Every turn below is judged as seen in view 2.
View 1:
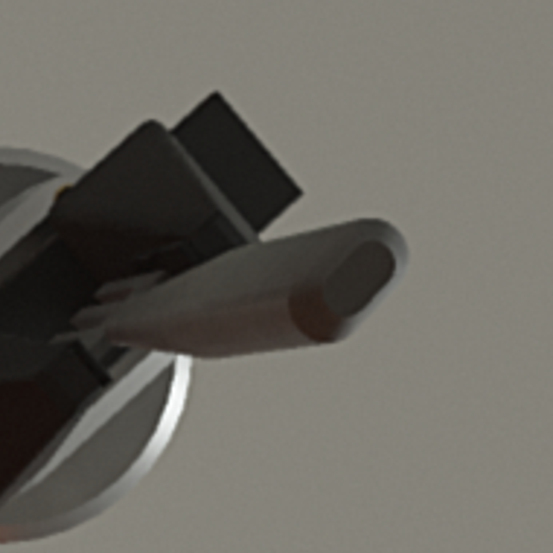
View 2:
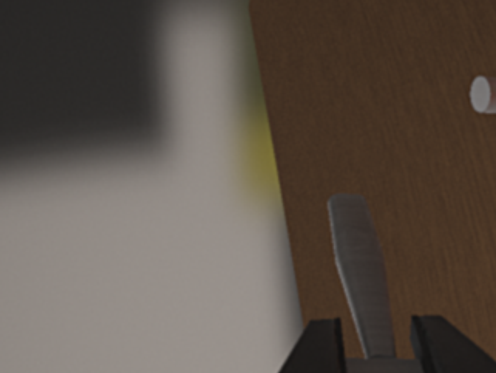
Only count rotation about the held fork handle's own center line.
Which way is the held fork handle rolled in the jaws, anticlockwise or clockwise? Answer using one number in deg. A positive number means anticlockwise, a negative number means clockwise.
-4
